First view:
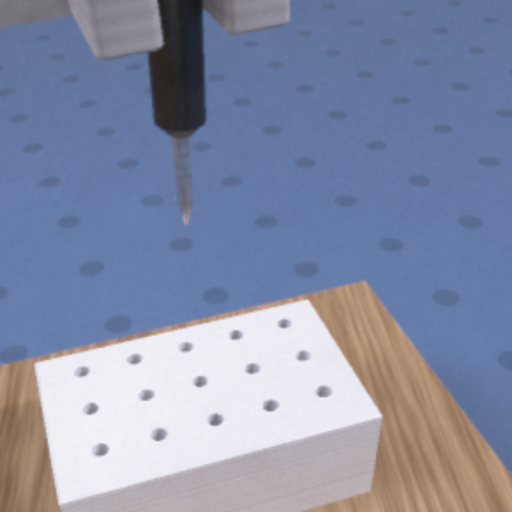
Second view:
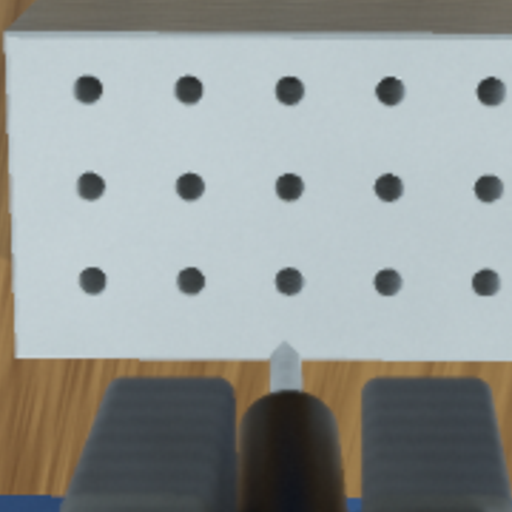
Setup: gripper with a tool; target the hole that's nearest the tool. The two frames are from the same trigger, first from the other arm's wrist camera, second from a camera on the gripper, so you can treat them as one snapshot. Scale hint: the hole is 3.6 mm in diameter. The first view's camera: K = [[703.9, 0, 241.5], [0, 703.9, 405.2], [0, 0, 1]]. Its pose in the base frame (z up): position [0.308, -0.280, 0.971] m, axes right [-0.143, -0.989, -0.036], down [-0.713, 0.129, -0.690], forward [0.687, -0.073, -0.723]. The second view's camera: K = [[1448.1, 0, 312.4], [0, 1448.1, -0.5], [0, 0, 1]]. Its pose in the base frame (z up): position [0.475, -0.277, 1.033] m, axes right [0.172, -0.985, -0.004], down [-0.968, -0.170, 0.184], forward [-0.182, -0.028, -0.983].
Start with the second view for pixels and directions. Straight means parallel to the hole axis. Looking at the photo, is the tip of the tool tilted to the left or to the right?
To the left.
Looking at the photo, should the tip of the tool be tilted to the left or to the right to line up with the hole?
To the right.
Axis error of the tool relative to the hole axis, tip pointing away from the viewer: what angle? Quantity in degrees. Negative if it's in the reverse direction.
-0.1
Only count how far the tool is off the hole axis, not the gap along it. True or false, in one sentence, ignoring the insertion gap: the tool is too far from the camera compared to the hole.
True, it is too far from the camera.
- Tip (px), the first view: (186, 223)
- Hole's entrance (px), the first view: (199, 380)
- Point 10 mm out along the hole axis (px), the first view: (195, 347)
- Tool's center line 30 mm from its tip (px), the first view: (175, 44)
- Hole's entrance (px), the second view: (289, 187)
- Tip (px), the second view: (284, 341)
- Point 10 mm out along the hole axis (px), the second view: (287, 214)
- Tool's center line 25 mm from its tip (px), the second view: (290, 475)
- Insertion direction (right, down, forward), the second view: [0.00, -0.18, 0.98]
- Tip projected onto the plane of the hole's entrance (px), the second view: (292, 203)
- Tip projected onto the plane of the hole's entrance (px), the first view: (203, 386)
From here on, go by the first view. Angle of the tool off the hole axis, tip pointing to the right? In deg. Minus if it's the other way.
-2.3
